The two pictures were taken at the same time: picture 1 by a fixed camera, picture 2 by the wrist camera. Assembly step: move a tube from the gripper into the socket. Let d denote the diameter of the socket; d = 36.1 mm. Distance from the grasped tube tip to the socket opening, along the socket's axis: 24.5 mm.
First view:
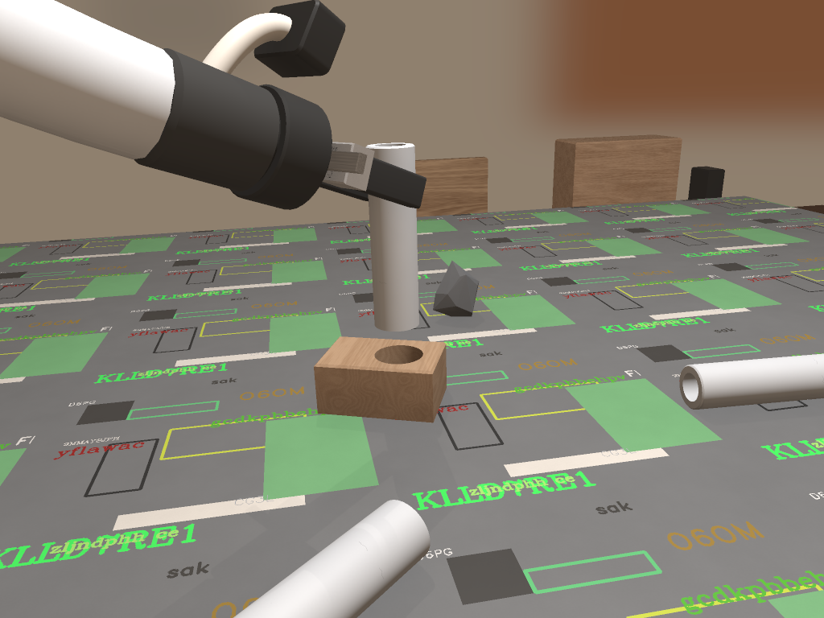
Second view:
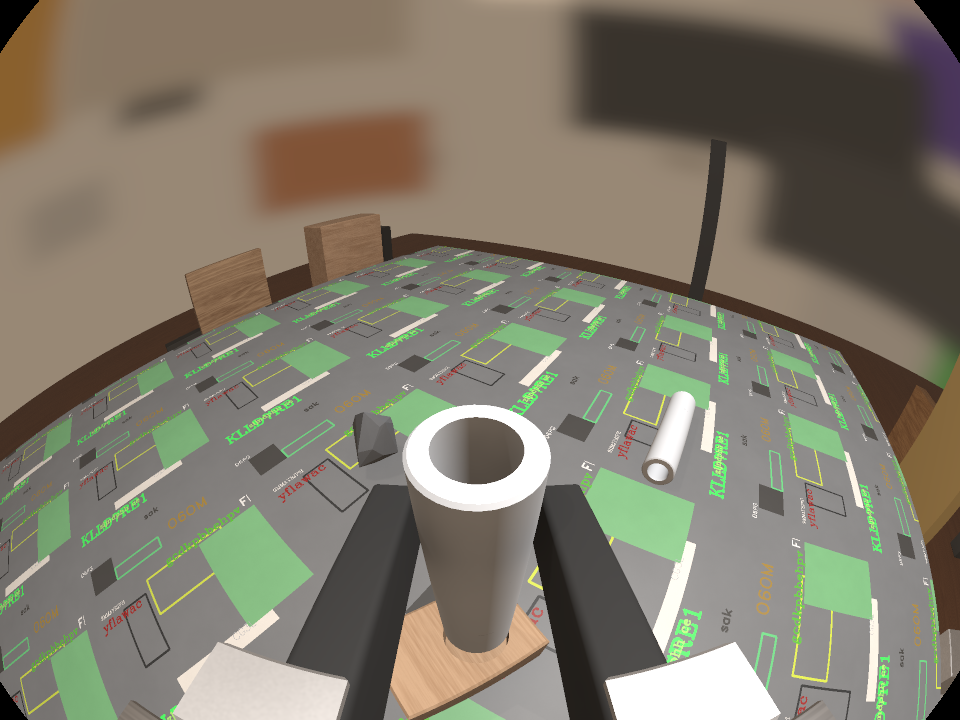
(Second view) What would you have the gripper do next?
It's lined up and straight, so guide it straight in.
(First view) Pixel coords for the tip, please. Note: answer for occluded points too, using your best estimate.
(396, 323)
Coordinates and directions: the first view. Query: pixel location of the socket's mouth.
(398, 354)
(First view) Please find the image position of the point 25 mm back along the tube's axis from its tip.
(395, 290)
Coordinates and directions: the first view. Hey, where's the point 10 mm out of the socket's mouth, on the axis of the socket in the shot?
(398, 341)
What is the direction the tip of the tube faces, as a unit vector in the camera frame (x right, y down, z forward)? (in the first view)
[0.03, 0.94, 0.34]
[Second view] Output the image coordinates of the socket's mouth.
(476, 633)
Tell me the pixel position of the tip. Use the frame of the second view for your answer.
(476, 623)
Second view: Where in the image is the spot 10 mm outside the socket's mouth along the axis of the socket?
(476, 629)
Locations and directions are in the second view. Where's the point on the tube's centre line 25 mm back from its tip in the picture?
(476, 607)
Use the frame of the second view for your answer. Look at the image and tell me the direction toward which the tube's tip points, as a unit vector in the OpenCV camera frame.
[0.00, 0.85, 0.53]
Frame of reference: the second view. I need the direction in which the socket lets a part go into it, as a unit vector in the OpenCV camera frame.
[0.00, 0.85, 0.53]
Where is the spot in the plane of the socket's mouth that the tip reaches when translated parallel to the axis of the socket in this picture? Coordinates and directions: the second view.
(476, 635)
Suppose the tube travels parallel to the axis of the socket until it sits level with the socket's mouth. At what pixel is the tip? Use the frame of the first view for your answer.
(398, 354)
